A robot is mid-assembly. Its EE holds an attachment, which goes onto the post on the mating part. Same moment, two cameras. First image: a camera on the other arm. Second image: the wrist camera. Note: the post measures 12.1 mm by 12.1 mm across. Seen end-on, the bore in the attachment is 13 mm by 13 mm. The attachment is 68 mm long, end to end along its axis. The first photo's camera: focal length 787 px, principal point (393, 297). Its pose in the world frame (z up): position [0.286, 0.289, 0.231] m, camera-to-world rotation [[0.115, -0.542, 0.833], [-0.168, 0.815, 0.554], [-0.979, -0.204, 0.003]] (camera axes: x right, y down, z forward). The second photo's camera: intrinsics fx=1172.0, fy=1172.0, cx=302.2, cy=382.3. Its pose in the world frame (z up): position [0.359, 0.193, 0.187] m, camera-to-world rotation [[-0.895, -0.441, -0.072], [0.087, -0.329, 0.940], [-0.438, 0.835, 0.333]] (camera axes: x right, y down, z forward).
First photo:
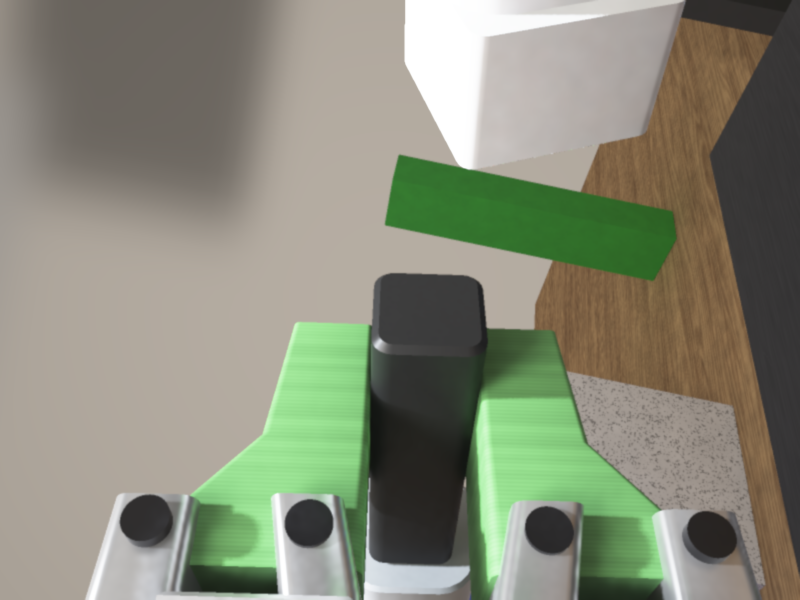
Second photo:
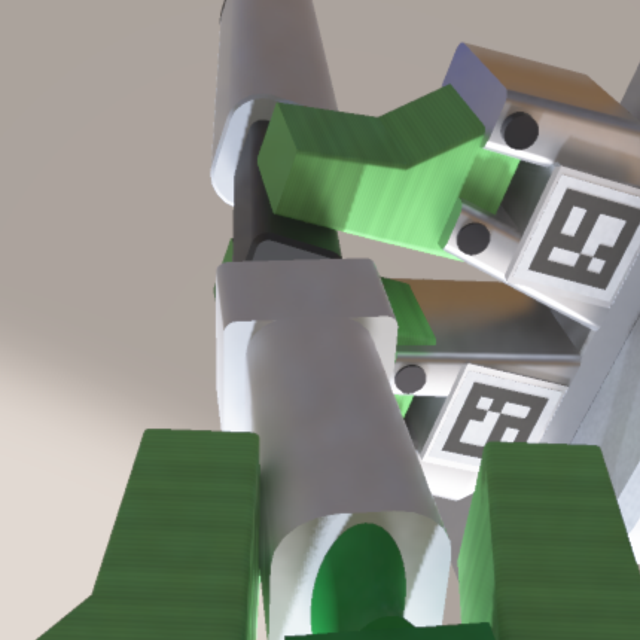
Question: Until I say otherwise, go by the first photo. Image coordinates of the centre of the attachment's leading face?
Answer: (520, 95)
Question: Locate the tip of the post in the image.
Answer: (429, 308)
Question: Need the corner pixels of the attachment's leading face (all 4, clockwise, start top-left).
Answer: (402, 59), (567, 29), (651, 135), (462, 174)
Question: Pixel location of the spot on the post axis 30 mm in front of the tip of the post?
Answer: (452, 43)
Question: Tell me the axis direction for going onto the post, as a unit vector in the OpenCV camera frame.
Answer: [-0.03, 0.71, 0.71]
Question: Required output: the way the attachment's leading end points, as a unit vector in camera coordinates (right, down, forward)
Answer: [0.01, 0.64, 0.77]
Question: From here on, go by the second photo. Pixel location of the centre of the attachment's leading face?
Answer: (294, 328)
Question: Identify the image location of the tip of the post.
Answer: (287, 286)
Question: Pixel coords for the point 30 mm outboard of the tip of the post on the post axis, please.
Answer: (297, 411)
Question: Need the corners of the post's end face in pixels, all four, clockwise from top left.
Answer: (260, 237), (341, 261), (313, 333), (234, 311)
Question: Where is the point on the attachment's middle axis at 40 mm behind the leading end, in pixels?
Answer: (356, 596)
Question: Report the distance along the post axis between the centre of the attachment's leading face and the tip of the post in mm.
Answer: 24.3 mm
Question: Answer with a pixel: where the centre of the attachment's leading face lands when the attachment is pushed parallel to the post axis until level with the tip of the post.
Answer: (286, 236)
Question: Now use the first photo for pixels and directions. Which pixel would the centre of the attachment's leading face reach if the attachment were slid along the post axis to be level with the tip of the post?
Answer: (488, 294)
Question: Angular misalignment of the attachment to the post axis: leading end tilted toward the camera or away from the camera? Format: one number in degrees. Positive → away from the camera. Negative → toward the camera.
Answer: 6
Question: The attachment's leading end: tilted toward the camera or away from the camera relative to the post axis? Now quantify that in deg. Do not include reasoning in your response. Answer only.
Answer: away, 6°
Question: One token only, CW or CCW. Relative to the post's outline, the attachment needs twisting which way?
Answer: CW
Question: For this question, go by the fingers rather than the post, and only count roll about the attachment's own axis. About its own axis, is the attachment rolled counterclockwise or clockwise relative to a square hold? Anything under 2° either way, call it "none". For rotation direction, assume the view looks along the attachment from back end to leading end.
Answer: none
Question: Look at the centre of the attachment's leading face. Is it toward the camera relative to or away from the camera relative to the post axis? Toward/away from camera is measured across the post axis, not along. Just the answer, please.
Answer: away
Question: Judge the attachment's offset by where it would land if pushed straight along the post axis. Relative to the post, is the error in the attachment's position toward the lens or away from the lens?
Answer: Away from the lens
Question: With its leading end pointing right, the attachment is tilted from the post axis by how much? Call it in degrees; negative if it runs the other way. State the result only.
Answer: 1
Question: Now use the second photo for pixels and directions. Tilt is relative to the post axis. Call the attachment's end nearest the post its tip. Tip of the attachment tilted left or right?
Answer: Left
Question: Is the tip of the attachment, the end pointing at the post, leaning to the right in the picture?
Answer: No
